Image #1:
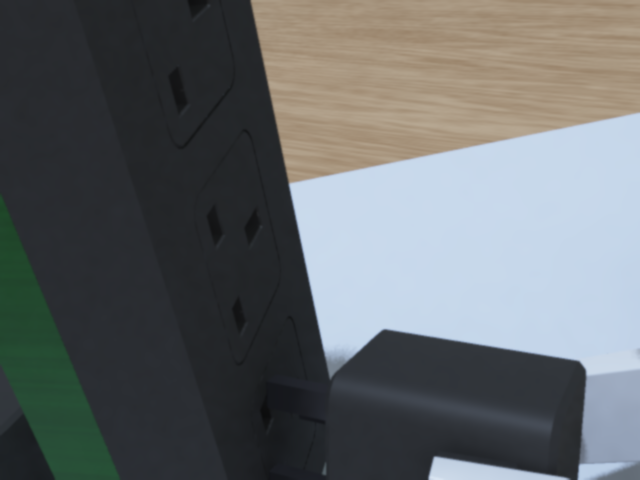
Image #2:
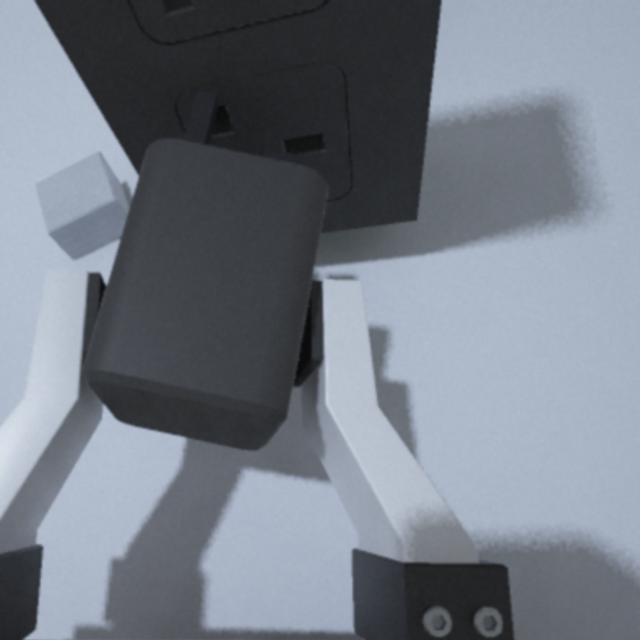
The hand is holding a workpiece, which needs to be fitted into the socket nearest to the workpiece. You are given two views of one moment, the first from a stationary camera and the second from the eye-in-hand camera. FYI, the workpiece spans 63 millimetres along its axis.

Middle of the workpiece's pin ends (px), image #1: [290, 417]
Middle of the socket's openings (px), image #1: [287, 419]
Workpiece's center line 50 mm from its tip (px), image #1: [504, 464]
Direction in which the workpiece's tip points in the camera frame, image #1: [-0.90, -0.11, 0.42]
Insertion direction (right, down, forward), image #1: [-0.96, 0.01, 0.28]
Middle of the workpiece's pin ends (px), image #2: [248, 149]
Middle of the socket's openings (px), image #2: [271, 151]
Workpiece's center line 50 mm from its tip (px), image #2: [199, 358]
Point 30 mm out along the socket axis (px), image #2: [271, 264]
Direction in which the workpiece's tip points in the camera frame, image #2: [0.20, -0.94, 0.26]
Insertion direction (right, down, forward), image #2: [0.03, -0.94, 0.33]
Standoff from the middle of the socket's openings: 3 mm
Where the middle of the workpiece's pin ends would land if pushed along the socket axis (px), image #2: [249, 138]
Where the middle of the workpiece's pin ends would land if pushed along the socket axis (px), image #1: [278, 416]
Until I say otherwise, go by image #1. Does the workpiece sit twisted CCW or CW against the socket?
It sits twisted 18.2° CW.
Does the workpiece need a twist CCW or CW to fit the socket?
It needs an 18.2° twist CCW.
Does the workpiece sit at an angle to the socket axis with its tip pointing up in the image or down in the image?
Up
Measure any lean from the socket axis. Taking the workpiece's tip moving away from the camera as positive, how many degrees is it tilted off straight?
6.9°
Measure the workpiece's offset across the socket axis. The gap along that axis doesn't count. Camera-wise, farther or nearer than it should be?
Nearer
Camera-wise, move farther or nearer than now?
Farther
